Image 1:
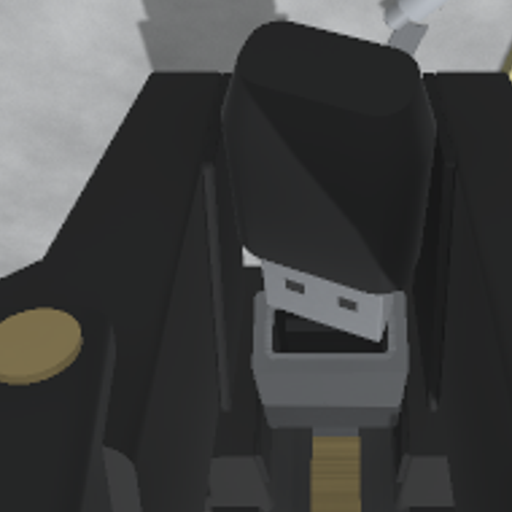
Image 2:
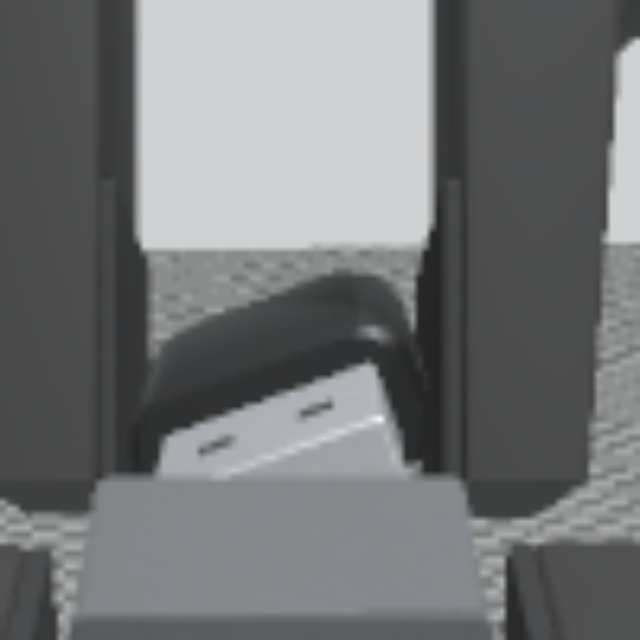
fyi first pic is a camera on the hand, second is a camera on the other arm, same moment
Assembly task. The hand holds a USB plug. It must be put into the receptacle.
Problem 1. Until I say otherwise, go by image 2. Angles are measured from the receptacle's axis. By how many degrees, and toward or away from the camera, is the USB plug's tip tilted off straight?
8 degrees, toward the camera.

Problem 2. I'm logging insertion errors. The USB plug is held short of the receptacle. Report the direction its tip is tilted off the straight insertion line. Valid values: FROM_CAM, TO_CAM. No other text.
TO_CAM

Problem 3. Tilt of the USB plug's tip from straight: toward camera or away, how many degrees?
Toward, 8°
